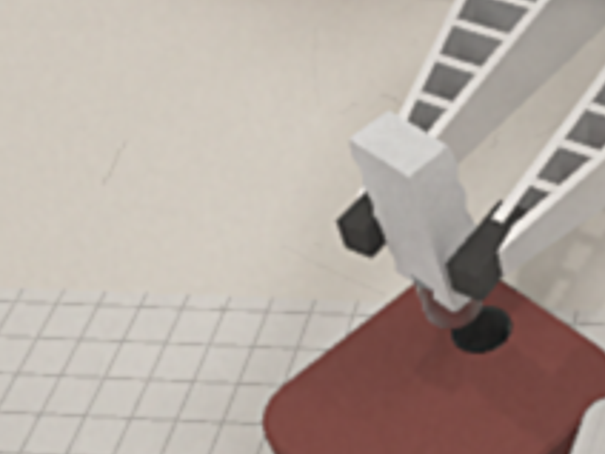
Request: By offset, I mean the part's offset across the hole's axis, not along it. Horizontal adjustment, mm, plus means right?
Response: 4.8 mm
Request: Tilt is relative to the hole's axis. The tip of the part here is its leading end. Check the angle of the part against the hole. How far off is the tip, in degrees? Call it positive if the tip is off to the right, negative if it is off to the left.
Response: +3°
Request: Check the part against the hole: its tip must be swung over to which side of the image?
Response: Left
